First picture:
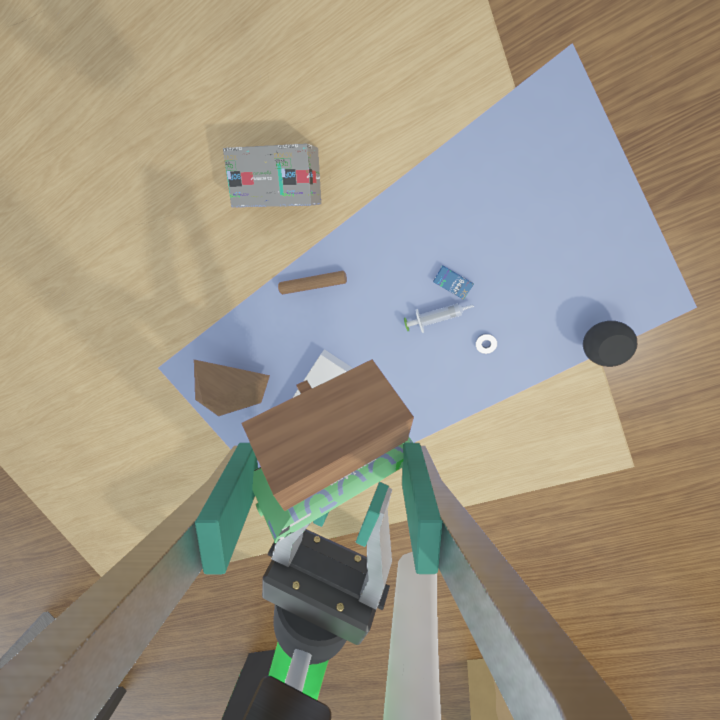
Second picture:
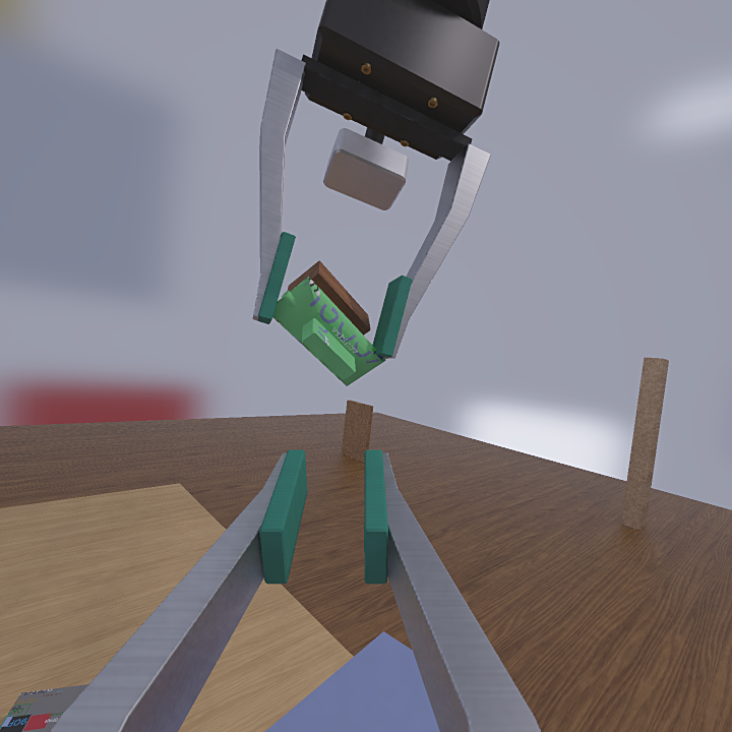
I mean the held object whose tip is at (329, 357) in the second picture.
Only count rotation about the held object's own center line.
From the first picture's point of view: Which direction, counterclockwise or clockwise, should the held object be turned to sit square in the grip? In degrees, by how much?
30° clockwise
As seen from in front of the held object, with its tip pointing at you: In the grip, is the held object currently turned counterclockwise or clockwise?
Clockwise
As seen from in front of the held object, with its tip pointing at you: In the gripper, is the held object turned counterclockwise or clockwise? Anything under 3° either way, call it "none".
Clockwise
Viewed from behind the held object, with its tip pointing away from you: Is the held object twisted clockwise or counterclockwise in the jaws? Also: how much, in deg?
30° counterclockwise
